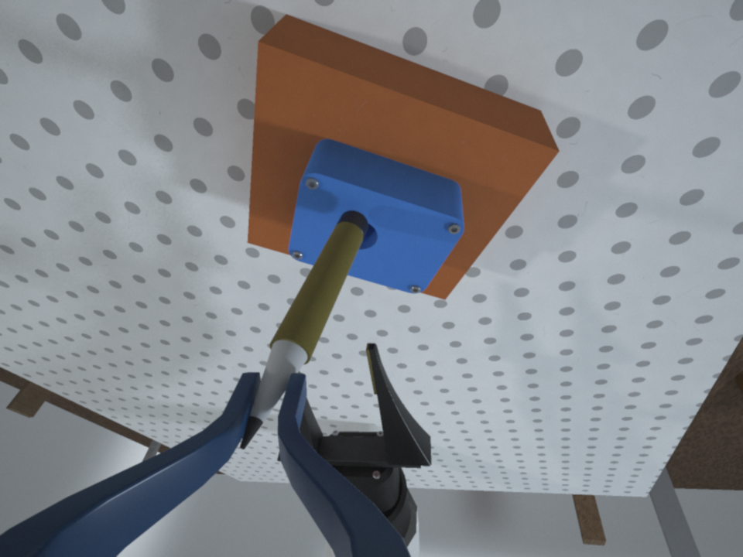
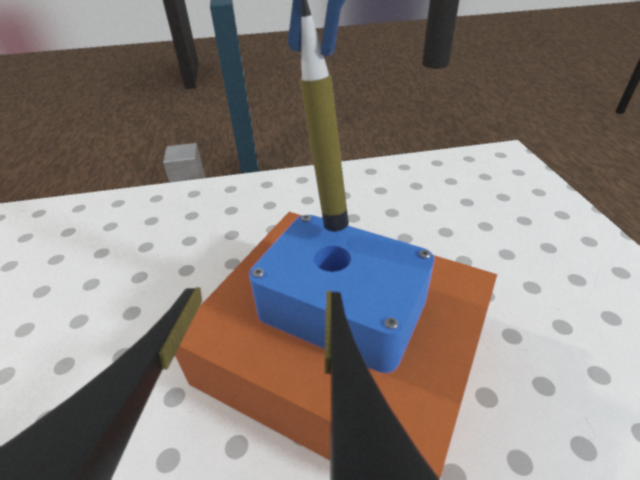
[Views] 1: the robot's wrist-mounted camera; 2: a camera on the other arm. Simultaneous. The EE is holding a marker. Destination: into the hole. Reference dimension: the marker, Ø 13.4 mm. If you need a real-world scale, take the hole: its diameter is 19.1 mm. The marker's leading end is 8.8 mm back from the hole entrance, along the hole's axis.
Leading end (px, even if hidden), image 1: [354, 222]
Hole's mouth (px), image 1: [358, 235]
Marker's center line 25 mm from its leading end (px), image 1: [338, 255]
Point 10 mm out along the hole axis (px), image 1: [356, 249]
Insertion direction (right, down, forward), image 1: [0.12, -0.74, 0.66]
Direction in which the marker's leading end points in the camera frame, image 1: [0.25, -0.66, 0.71]
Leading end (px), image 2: [336, 225]
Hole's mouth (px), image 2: [332, 258]
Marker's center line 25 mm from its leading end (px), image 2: [330, 183]
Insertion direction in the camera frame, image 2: [0.03, 0.75, 0.66]
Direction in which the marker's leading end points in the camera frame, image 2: [0.14, 0.82, 0.56]
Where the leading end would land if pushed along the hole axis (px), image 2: [336, 238]
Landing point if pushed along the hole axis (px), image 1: [357, 210]
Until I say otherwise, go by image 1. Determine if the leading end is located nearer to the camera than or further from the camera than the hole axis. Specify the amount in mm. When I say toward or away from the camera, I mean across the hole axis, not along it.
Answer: Nearer, 15 mm
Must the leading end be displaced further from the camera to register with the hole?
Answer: Yes
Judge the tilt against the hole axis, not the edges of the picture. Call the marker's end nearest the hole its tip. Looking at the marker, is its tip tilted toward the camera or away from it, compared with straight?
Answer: away
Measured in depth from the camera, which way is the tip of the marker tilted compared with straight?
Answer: Away from the camera
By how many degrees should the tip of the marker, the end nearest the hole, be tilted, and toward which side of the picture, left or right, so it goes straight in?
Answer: 8° to the left
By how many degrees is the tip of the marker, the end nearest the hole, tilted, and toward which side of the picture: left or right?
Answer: 8° to the right
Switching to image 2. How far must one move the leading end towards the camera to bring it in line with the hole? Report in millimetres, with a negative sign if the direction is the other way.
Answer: +15
